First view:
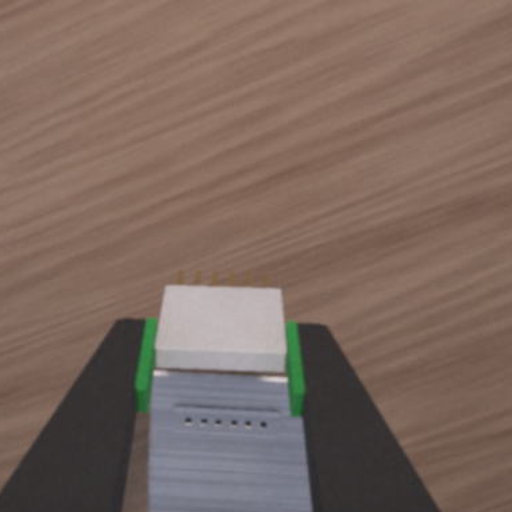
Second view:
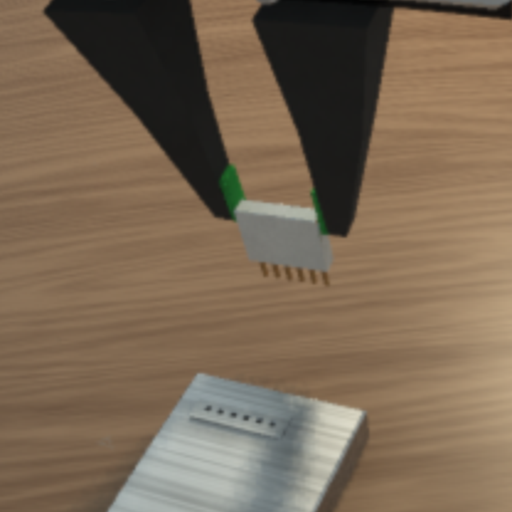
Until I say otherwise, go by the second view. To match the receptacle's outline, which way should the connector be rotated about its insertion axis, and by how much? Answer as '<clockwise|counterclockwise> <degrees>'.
clockwise 2

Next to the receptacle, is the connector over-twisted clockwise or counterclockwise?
counterclockwise

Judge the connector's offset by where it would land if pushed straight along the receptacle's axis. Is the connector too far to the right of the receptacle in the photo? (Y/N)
Y

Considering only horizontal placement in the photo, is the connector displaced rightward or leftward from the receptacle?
It's displaced rightward.

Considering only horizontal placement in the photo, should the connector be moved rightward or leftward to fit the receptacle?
It should be moved leftward.

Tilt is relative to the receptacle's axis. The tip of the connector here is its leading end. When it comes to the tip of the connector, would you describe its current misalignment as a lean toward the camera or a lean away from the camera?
Away

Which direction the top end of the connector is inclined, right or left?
It is inclined to the left.

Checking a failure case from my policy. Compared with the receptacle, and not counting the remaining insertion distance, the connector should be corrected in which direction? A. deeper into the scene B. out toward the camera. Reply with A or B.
B
